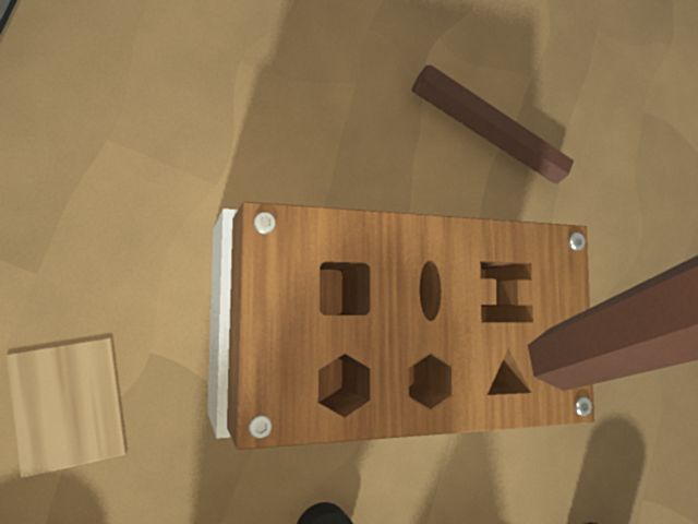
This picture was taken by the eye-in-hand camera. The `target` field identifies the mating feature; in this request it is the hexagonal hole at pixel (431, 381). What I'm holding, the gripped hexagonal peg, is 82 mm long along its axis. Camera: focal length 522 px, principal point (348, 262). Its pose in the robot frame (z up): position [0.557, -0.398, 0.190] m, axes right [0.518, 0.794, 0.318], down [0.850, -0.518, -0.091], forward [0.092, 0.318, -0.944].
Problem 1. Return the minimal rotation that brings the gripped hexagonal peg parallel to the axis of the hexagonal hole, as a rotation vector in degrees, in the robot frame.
[-2, 19, 0]
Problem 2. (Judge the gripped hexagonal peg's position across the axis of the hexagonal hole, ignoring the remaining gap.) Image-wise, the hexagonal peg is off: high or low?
High
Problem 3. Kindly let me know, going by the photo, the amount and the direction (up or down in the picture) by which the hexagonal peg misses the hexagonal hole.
Up, 11.4 mm
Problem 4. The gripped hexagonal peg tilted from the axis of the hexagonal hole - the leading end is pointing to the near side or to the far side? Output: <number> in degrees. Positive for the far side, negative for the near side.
15
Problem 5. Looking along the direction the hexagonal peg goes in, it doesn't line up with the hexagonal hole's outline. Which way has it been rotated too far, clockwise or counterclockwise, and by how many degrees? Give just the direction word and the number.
counterclockwise 2
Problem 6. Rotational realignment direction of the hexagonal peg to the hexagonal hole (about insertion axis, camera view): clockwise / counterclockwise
clockwise
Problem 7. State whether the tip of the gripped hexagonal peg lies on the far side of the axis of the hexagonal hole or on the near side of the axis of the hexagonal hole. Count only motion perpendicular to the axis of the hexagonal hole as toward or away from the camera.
Far side
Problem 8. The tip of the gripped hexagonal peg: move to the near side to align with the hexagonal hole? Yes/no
Yes
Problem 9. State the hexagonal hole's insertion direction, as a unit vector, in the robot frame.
[0.00, 0.00, -1.00]
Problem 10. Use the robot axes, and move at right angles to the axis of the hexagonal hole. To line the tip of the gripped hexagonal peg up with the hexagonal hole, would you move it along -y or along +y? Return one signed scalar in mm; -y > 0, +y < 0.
18.3
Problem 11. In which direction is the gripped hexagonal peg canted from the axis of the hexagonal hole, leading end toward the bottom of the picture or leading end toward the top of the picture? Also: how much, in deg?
Down, 12°
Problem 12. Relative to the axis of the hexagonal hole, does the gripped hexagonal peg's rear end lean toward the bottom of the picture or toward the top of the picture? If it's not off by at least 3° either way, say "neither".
Up
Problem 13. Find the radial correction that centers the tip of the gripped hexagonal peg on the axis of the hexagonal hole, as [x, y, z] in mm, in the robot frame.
[-1.9, -18.3, 0.0]
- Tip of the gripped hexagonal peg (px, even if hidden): (555, 359)
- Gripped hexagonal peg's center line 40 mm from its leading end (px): (668, 318)
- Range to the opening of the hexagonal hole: 15.3 cm
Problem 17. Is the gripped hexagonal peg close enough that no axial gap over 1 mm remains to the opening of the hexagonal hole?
No
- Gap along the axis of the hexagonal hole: 31.4 mm
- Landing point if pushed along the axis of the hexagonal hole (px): (481, 350)
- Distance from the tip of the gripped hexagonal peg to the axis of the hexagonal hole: 18.4 mm
